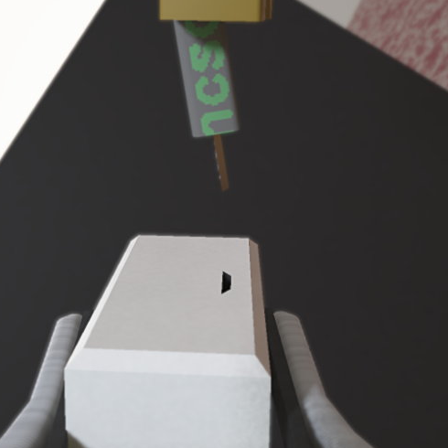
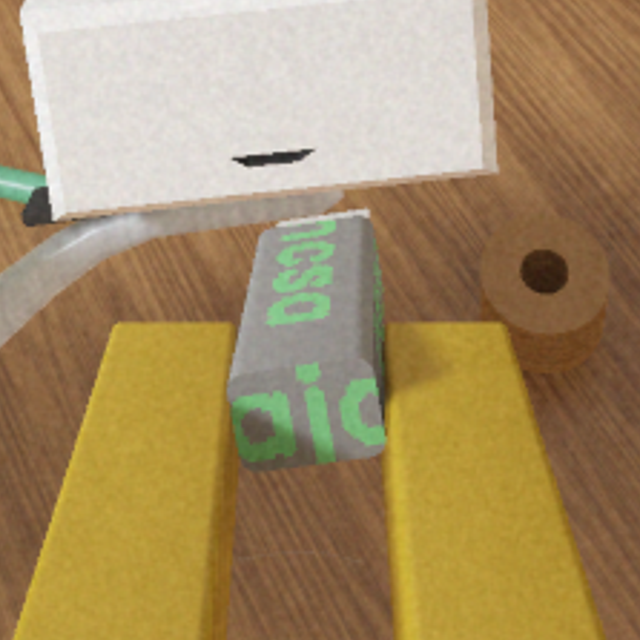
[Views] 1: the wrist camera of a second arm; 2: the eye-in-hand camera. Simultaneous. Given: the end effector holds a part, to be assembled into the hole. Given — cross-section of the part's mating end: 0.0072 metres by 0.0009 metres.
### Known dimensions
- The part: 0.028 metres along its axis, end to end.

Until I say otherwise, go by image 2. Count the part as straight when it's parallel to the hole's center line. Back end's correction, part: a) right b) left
a

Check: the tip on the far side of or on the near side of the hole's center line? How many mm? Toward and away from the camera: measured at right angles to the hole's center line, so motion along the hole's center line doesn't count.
0.7 mm to the near side

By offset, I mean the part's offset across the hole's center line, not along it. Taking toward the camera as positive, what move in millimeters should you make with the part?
-0.7 mm

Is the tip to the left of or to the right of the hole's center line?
Right

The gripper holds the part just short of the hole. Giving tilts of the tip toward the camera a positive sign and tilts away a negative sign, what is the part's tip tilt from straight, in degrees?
-9°

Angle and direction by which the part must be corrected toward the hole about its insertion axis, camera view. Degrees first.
4° clockwise

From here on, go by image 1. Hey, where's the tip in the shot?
(224, 183)

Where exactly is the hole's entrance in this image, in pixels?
(226, 282)

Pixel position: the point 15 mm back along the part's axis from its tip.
(206, 69)

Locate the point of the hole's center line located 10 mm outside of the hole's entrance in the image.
(227, 204)

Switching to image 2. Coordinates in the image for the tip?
(324, 220)

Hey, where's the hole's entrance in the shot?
(273, 158)

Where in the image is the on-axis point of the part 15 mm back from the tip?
(316, 307)

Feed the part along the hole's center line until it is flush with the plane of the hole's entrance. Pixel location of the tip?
(317, 148)

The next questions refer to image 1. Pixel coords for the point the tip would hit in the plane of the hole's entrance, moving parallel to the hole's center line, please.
(223, 270)
